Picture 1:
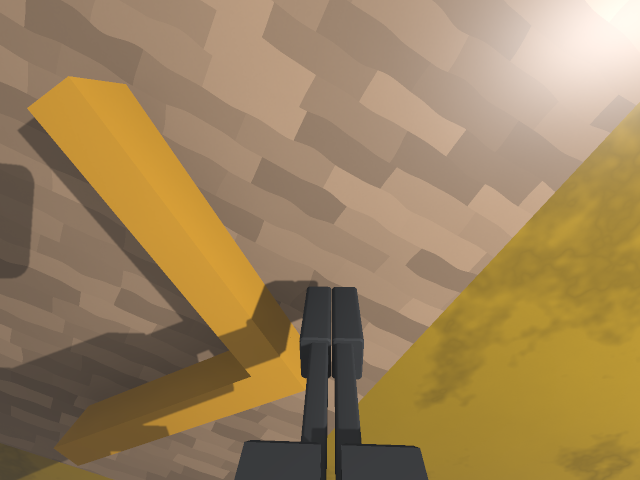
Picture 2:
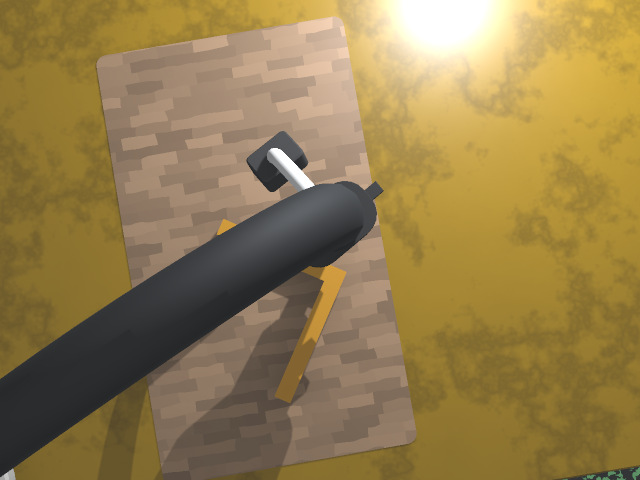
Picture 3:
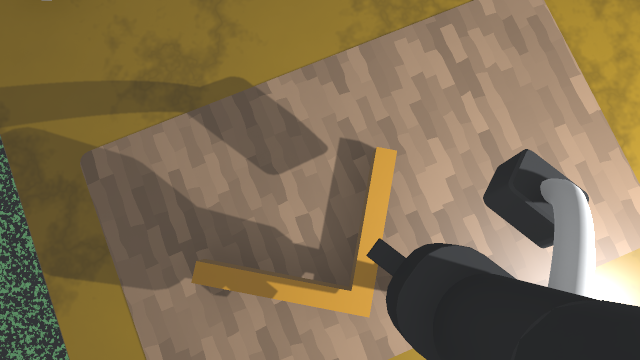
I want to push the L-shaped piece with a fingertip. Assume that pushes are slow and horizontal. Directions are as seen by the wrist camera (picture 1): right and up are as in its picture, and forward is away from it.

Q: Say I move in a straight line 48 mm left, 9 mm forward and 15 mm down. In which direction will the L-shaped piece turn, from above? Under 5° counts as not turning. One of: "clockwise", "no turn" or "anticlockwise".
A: no turn

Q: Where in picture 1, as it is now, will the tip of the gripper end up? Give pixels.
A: (219, 334)

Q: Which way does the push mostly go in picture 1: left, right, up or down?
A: left

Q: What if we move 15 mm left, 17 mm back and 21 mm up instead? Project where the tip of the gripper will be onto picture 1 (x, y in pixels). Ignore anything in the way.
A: (289, 252)

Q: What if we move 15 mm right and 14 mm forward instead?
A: (363, 296)

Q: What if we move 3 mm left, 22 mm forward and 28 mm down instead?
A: (322, 351)
